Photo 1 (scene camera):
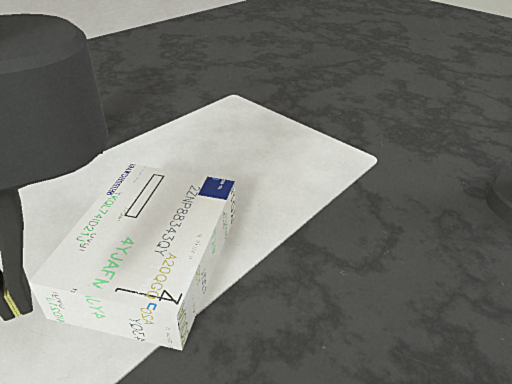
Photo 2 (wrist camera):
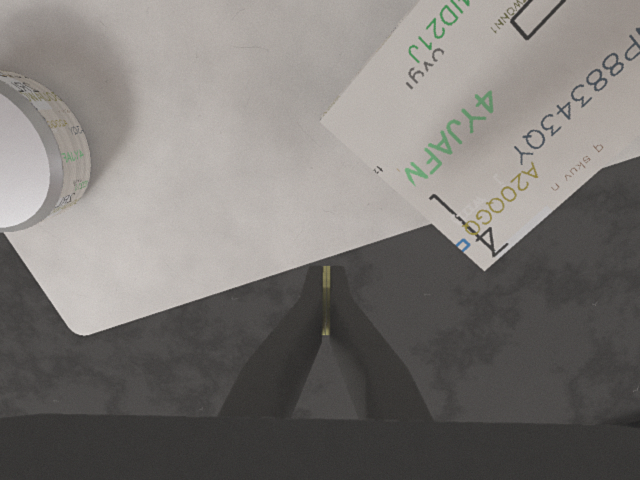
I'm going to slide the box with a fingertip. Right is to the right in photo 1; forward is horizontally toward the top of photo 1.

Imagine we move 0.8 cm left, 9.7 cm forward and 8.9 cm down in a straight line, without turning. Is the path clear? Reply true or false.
false
